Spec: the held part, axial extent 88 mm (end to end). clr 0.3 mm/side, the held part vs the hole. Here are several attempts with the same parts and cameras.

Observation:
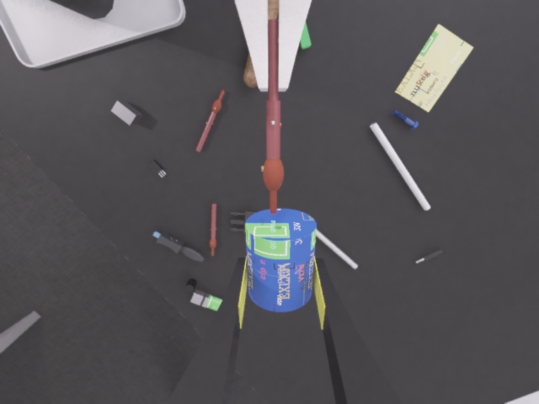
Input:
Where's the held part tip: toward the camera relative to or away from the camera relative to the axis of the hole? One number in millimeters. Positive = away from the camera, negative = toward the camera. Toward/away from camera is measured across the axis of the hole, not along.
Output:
0

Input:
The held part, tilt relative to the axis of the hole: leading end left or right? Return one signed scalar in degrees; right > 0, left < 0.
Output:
0

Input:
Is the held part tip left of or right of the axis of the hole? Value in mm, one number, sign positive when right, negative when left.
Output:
-2
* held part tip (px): [273, 212]
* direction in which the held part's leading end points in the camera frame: [0.01, 0.92, 0.38]
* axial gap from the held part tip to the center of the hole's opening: 9 mm

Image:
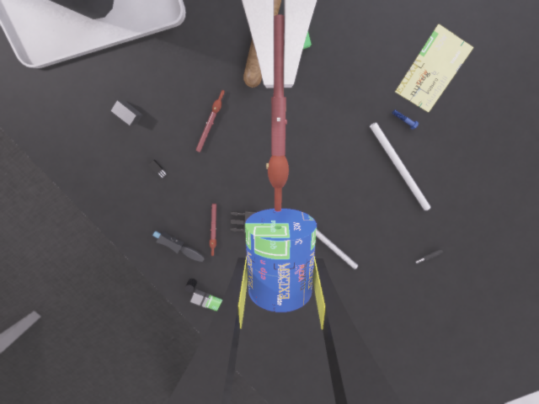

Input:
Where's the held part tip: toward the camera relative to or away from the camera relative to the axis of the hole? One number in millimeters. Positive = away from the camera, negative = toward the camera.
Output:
0

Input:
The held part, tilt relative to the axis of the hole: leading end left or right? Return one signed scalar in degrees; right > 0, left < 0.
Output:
0

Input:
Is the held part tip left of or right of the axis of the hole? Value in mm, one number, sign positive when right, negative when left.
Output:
0
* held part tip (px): [278, 210]
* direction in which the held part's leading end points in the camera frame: [0.01, 0.92, 0.38]
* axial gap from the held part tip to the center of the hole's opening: 10 mm

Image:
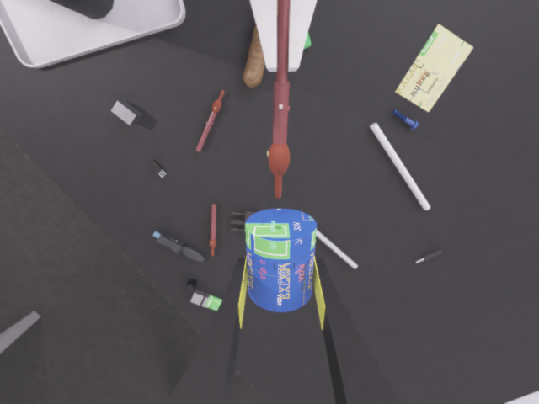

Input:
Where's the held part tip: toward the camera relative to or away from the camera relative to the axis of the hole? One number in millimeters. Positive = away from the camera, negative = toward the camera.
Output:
3

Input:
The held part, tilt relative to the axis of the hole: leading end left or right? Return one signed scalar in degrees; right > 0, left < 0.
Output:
-1

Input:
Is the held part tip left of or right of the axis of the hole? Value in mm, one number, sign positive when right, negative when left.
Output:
0
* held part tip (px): [277, 196]
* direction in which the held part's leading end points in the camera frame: [-0.01, 0.86, 0.52]
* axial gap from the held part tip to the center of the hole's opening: 17 mm

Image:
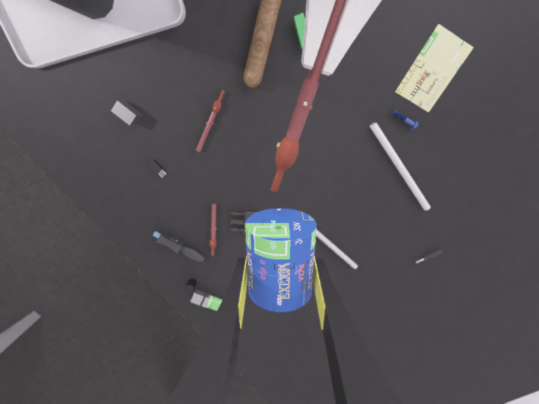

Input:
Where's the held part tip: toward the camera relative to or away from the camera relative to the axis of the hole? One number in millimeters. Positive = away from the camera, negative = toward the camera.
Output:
5

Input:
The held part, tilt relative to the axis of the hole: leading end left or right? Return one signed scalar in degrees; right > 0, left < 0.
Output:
-17

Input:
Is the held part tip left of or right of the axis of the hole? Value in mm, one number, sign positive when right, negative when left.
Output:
-2
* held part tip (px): [274, 190]
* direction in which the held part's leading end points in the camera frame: [-0.29, 0.83, 0.49]
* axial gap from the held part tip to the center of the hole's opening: 20 mm

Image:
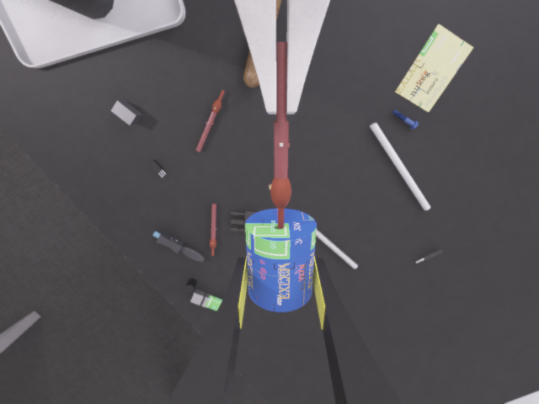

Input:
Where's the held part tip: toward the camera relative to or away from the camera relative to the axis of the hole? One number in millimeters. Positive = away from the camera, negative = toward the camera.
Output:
-1

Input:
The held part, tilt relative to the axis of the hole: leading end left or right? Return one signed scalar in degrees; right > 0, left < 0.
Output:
0

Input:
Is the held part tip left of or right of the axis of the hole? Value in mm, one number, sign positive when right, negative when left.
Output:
2
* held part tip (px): [280, 227]
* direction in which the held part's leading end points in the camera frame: [0.01, 0.89, 0.46]
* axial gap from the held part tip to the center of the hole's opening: 0 mm

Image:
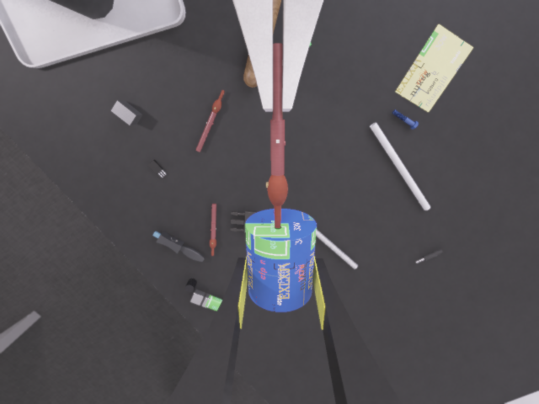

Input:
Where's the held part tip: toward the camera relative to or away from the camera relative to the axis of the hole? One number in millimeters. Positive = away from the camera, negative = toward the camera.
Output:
0

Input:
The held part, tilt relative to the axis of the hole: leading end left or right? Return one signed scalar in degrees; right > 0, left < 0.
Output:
0

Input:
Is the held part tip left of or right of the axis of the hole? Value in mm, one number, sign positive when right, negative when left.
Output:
0
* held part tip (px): [277, 226]
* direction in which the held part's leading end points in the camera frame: [0.01, 0.92, 0.38]
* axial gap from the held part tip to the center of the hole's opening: 0 mm
